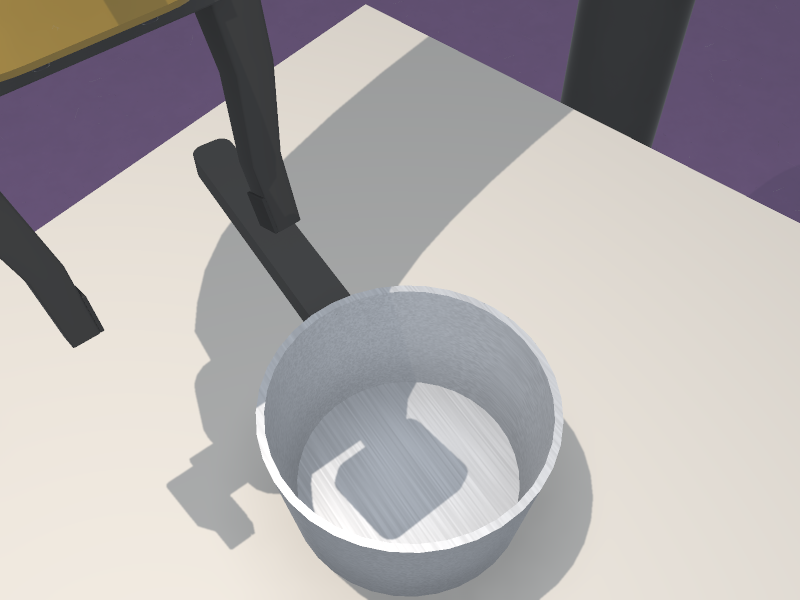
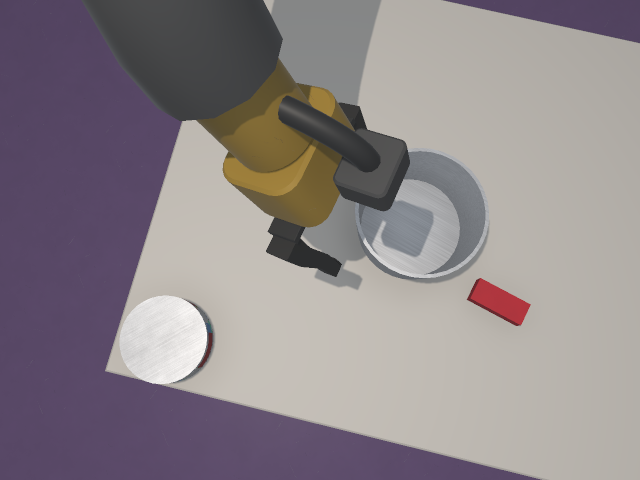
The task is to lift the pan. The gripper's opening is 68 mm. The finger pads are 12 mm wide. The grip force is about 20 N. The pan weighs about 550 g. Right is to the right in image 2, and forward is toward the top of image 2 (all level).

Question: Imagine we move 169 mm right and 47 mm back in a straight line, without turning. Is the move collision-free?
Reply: Yes.
